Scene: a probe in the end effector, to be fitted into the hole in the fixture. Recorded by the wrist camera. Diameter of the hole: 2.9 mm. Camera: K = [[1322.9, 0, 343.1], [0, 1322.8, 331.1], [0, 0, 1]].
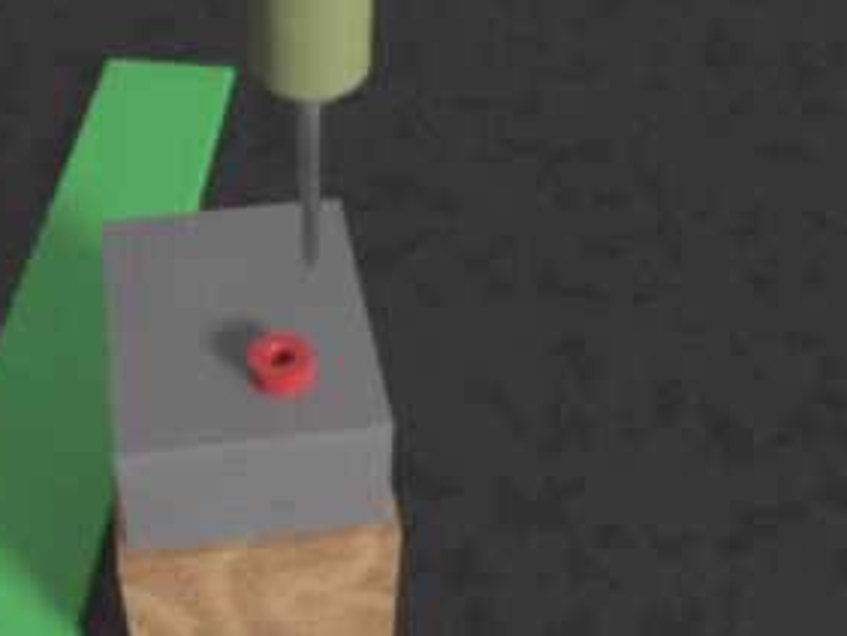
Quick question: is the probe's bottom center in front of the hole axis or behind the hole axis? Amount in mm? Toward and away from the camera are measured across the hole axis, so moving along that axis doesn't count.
6 mm in front
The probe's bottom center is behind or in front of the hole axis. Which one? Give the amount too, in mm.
6 mm in front
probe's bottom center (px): (310, 270)
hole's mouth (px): (279, 355)
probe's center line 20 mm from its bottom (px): (309, 114)
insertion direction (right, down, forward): [-0.02, 0.70, 0.72]
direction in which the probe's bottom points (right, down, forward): [-0.02, 0.70, 0.72]
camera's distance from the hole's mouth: 15.7 cm
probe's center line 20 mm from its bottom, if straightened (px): (309, 114)
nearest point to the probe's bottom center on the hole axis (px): (276, 230)
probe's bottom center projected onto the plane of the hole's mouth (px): (310, 394)
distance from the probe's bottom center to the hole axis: 7 mm
